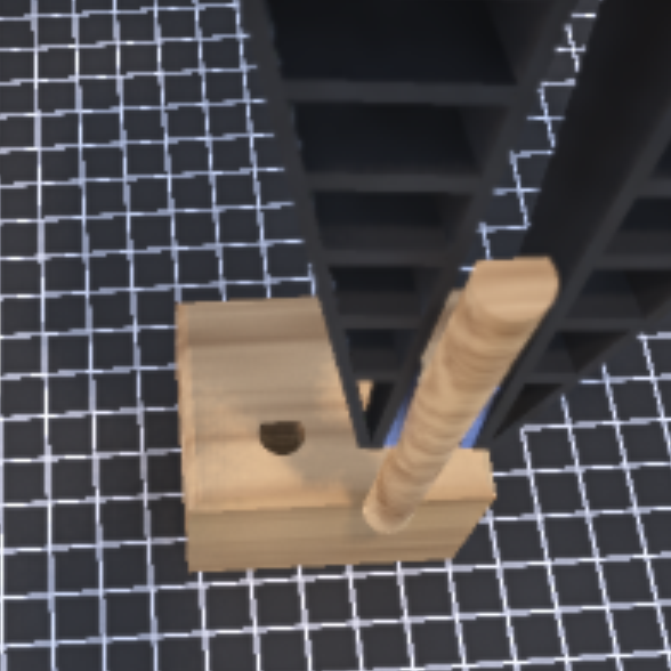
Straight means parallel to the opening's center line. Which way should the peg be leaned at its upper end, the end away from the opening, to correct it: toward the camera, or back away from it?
Back away from it
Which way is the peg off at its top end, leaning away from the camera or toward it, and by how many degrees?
Toward the camera, 7°
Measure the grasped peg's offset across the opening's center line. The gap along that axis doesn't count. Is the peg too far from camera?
No
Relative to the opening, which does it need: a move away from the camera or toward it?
away
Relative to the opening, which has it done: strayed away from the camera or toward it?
toward
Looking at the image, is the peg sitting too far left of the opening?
No
